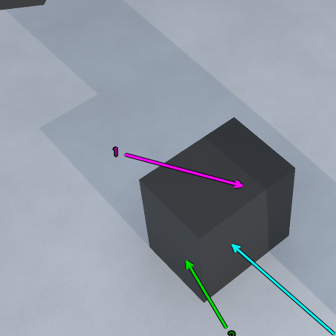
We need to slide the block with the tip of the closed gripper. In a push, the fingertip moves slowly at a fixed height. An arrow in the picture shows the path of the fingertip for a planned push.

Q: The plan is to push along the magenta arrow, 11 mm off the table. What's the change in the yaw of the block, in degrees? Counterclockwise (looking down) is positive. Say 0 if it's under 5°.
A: -30
